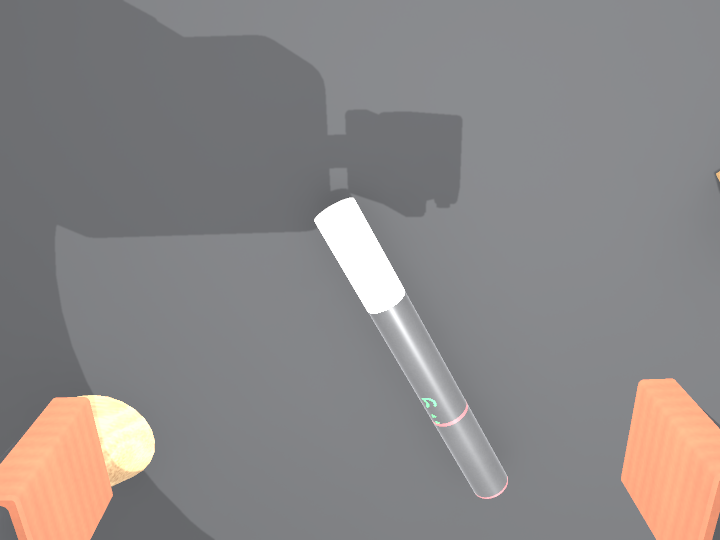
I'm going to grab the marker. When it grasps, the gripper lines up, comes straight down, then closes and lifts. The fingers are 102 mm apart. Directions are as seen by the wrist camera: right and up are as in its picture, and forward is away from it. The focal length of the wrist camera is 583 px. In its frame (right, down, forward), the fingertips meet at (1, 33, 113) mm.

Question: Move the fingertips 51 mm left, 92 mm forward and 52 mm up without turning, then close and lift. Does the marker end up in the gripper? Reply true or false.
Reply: false

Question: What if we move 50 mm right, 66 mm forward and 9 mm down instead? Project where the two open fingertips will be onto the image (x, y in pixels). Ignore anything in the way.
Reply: (361, 411) and (693, 401)

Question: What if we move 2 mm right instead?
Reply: (113, 447) and (638, 431)

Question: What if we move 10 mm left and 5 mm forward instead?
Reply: (61, 440) and (566, 425)

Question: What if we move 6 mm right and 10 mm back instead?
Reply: (114, 464) and (688, 446)
